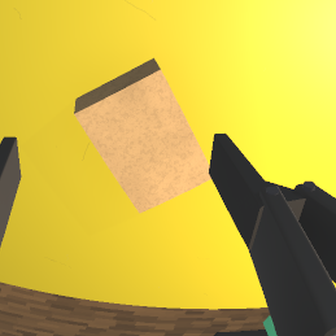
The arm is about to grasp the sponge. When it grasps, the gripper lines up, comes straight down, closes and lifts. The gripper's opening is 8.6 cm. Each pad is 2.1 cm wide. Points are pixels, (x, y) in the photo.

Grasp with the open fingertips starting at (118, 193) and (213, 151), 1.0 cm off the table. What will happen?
It's held firmly, and lifts cleanly.
